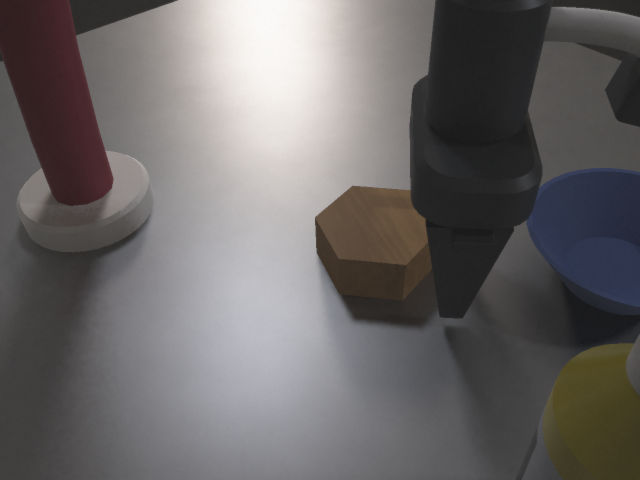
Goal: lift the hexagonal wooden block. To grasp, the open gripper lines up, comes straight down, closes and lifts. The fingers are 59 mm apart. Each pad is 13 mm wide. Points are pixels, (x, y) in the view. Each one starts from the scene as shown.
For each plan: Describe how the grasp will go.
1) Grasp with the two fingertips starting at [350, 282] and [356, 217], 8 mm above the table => A finger hits the hexagonal wooden block on the way in.
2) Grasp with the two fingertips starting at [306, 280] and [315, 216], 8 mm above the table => It slips out as the fingers close.
